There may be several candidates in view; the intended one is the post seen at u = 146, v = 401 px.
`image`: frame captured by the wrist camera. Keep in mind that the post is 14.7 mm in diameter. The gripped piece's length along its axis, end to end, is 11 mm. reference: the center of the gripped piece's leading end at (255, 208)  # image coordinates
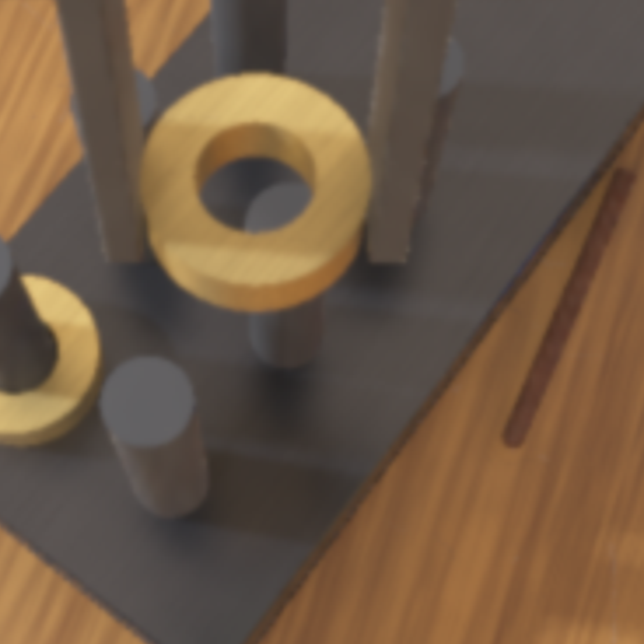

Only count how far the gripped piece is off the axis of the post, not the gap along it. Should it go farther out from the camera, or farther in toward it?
Farther in toward the camera, 18.7 mm.

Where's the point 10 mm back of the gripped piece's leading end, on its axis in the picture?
(255, 179)

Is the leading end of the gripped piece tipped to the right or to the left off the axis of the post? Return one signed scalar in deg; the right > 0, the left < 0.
0

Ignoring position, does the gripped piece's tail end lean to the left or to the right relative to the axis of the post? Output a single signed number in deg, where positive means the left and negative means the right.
0

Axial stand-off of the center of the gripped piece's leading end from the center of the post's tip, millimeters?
26.7 mm

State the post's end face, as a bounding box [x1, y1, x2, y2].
[100, 356, 193, 446]

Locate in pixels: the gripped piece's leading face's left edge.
(146, 223)

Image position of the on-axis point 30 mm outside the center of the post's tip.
(129, 344)

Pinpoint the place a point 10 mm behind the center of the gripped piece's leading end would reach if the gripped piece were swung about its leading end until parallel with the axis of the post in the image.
(255, 180)

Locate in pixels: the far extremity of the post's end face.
(141, 357)

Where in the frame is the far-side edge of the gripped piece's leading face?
(239, 112)

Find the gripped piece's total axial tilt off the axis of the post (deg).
1
